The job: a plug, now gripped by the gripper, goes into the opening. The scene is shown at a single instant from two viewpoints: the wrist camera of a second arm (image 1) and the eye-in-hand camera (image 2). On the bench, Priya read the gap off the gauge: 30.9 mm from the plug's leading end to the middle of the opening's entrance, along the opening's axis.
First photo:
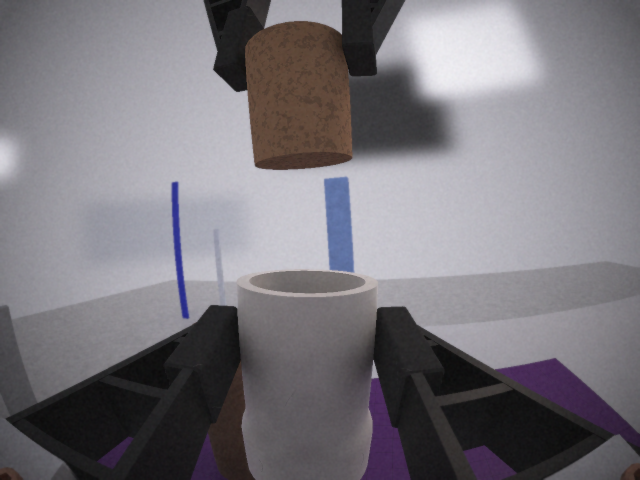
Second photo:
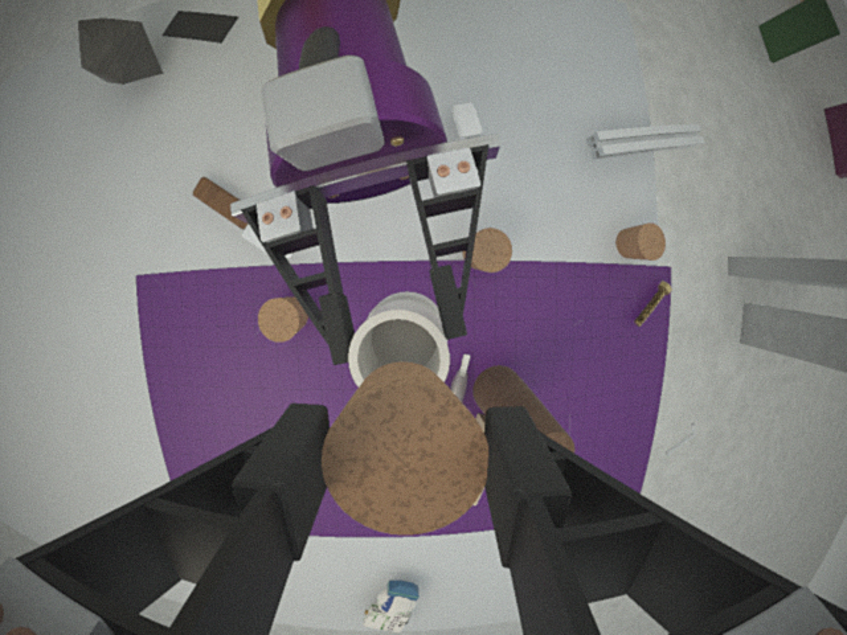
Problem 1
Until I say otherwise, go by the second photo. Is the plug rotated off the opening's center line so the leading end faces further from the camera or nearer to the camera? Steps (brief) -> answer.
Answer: If it were straight, the plug would be seen about 22° from end-on
It's seen about 17° from end-on
Its back end leans 22 - 17 = 5° nearer to the camera, so its leading end points further from the camera
So: Further
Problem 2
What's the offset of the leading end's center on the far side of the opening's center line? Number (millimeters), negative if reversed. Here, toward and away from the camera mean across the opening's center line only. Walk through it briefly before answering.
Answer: The second photo: leading end at [403, 410], opening at [398, 360]
The first photo: leading end at [303, 162], opening at [307, 279]
Let g be the gap along the axis, d the offset away from the second photo's camera, and s the offset to the right in the second photo
s ≈ 4.4 mm
In the second photo it looks 12.7 mm out along the axis: 0.26 g + 0.96 d - 0.06 s = 12.7
In the first photo it looks 31.6 mm out along the axis: 0.98 g + 0.17 d + 0.09 s = 31.6
Solving: g = 31.0 mm, d = 5.1 mm
So: 5.1
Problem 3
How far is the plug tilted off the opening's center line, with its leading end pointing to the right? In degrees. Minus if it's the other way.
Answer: -3
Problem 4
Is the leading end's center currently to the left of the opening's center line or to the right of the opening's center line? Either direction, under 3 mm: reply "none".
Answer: Right
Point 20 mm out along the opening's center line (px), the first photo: [308, 199]
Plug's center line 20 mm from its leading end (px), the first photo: [298, 95]
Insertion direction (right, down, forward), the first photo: [-0.01, 1.00, 0.05]
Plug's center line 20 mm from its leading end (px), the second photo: [404, 436]
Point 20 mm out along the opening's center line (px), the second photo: [393, 377]
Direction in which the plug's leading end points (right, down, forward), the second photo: [-0.07, -0.05, 1.00]
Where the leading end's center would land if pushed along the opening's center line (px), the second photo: [408, 377]
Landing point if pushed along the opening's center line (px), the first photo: [301, 275]
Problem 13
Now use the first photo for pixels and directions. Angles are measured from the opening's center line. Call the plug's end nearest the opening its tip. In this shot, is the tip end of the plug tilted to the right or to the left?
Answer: It's tilted to the right.
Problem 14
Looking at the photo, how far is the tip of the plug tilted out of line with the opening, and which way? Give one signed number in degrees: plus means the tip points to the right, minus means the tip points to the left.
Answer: 5°
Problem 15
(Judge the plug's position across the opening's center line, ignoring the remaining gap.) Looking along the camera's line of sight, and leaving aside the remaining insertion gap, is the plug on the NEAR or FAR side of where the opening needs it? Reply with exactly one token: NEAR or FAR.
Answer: FAR
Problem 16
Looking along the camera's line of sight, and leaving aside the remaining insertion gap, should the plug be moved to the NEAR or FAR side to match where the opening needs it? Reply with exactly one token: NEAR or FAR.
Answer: NEAR
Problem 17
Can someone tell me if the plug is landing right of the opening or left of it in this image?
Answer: It's landing left of it.
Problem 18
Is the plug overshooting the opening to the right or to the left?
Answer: left
